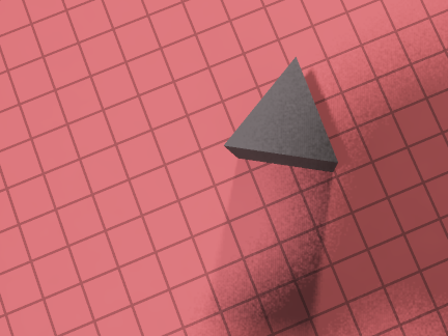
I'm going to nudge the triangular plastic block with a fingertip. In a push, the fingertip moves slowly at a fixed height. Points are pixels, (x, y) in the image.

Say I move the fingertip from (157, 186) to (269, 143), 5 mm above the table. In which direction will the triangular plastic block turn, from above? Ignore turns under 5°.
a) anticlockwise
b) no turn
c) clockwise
b

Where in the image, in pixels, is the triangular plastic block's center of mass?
(287, 130)

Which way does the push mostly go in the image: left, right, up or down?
right
